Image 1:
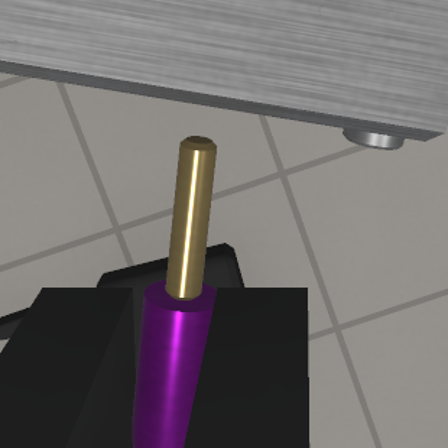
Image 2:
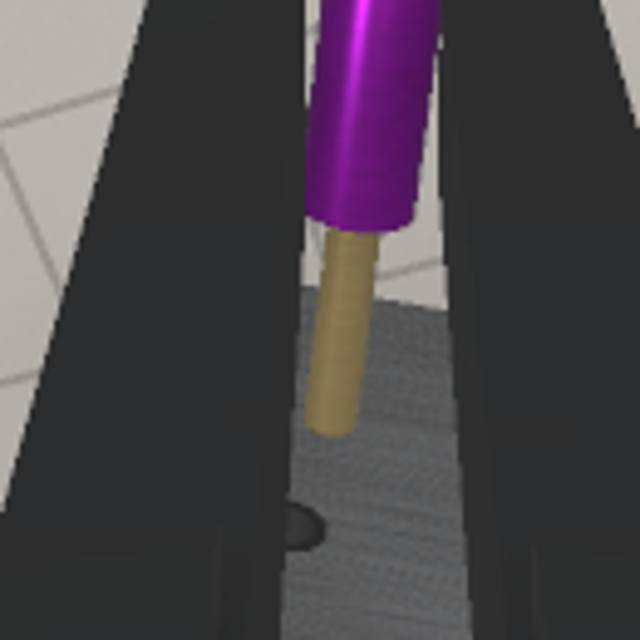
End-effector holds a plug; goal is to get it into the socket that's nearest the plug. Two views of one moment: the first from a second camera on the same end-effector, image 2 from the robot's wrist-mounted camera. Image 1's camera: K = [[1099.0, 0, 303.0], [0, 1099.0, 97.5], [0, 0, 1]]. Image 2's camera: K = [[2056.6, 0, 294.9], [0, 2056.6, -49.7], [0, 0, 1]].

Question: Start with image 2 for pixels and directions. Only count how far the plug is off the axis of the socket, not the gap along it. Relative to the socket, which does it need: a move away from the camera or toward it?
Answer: toward
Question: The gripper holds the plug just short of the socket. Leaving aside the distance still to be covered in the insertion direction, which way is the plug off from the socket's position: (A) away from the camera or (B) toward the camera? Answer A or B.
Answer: A
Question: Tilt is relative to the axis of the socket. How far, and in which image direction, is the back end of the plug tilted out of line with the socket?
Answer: 3° to the left
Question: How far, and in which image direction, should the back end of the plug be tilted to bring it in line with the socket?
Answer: 3° to the right
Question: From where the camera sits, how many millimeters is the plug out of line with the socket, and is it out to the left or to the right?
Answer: 1.8 mm, to the right
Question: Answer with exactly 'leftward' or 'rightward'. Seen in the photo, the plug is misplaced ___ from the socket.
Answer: rightward
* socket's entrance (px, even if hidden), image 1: (227, 76)
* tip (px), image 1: (199, 139)
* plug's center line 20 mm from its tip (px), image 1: (181, 311)
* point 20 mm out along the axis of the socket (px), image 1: (197, 257)
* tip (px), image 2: (329, 428)
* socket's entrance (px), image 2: (286, 525)
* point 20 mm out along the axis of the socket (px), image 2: (329, 292)
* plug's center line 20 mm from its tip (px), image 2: (359, 182)
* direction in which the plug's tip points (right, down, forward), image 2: [-0.11, 0.95, 0.29]
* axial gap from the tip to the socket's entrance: 7.7 mm
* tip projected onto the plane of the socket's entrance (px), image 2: (312, 514)
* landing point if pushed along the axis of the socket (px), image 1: (210, 69)
